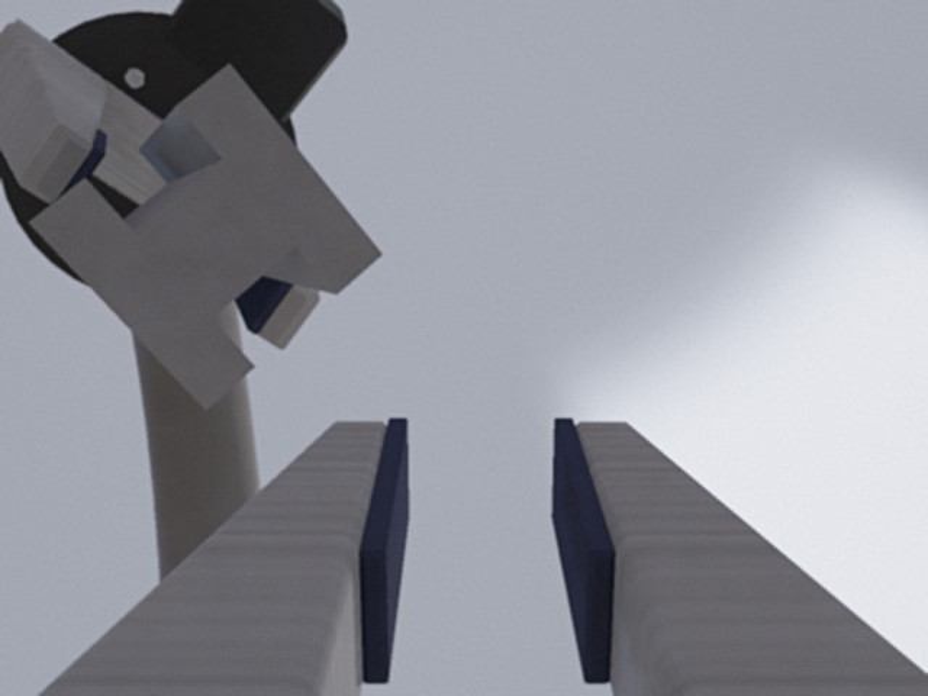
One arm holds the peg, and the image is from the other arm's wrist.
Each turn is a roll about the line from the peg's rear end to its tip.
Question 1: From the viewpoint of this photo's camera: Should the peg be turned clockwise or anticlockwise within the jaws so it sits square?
anticlockwise
